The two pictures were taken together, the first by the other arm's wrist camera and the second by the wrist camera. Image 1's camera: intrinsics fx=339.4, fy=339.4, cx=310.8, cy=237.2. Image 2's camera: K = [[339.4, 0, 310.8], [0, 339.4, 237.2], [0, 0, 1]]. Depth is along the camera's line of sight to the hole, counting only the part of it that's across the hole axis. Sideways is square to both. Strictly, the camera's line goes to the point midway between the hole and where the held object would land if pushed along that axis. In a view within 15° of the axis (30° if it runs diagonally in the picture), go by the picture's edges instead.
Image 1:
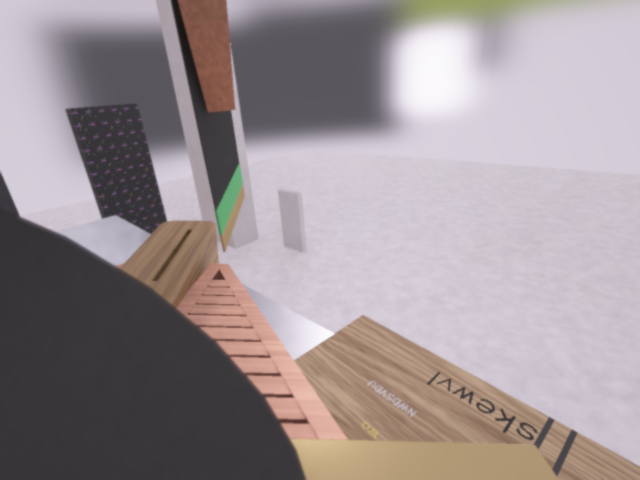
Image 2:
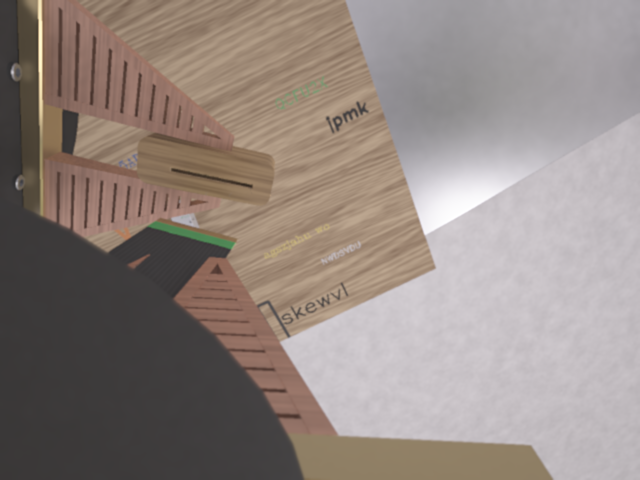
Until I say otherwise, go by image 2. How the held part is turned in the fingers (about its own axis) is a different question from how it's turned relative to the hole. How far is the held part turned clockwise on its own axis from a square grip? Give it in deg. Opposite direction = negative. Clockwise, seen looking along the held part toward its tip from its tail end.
+13
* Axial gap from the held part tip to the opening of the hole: 9.3 mm
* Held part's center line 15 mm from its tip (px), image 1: [225, 162]
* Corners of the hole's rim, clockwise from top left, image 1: [187, 229], [191, 229], [157, 280], [151, 280]
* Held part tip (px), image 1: [235, 220]

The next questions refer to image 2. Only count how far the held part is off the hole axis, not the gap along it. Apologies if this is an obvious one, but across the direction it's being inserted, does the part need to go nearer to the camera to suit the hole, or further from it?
nearer

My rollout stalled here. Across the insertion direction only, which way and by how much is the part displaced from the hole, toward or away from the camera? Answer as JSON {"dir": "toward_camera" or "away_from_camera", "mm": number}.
{"dir": "away_from_camera", "mm": 16.0}
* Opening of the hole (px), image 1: [174, 251]
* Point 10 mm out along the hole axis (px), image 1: [169, 215]
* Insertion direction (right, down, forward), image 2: [-0.09, -0.44, 0.90]

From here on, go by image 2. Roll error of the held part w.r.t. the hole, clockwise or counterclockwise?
Clockwise

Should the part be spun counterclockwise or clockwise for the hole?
Counterclockwise
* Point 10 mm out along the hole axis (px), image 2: [207, 186]

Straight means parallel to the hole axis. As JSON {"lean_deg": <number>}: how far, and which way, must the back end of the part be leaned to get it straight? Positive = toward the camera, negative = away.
{"lean_deg": -2}

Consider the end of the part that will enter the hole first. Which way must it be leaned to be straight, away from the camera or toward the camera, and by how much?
Toward the camera, 2°
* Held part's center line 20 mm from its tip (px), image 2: [178, 249]
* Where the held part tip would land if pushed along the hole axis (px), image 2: [204, 218]
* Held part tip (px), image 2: [199, 228]
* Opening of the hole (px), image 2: [212, 178]
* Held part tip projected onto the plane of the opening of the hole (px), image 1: [237, 253]

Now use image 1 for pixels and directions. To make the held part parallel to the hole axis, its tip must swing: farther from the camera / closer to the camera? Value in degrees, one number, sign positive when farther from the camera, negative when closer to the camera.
-6
